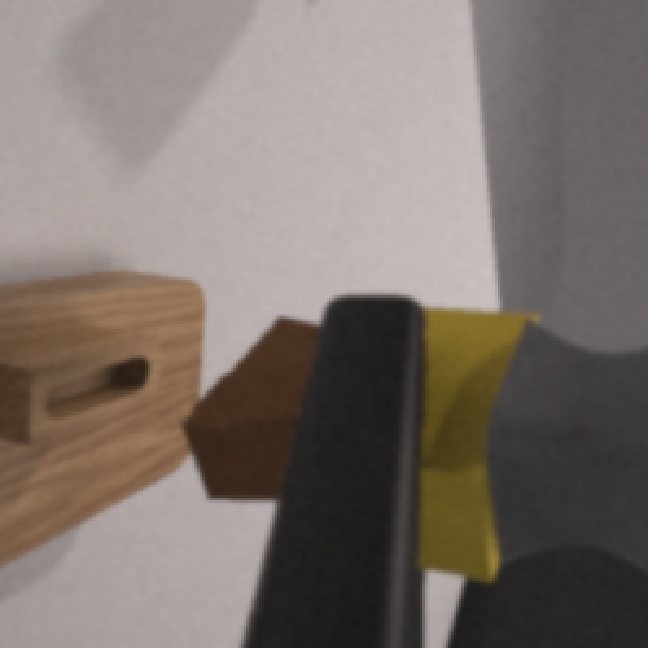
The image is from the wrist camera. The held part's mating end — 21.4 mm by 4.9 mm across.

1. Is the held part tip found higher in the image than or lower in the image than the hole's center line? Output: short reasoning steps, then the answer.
Tip at (209, 396), hole at (102, 386)
Gap along the axis ≈ 19.2 mm
Pushed straight in, it lands at (109, 375)
Its miss has a component of 11.5 px toward the top of the picture
Scale that way ≈ 6.37 px/mm
Offset = 11.5 / 6.37 = 1.8 mm
Answer: higher
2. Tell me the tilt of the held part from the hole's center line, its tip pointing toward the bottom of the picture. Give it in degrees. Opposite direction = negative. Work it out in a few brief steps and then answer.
Tip at (209, 396)
50 mm back along its center line: (521, 435)
If it were straight, that would be at (522, 461)
The difference has a component of 24.5 px toward the top of the picture
At about 7.6 px/mm, that's 24.5 / 7.6 = 3.2 mm
Its tail end leans asin(3.2 / 50) = 4° that way, so its tip points toward the bottom of the picture
Answer: 4
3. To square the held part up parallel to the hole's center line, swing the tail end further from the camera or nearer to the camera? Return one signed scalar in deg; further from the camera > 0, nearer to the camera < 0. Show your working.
If it were straight, the held part would be seen about 58° from end-on
It's seen about 55° from end-on
Its tail end leans 58 - 55 = 3° nearer to the camera, so its tip points further from the camera
Answer: 3
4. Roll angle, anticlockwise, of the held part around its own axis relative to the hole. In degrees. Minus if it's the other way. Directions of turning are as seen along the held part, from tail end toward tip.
24
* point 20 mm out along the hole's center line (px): (207, 408)
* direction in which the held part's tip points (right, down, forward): [-0.94, -0.04, 0.33]
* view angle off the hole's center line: 51 degrees
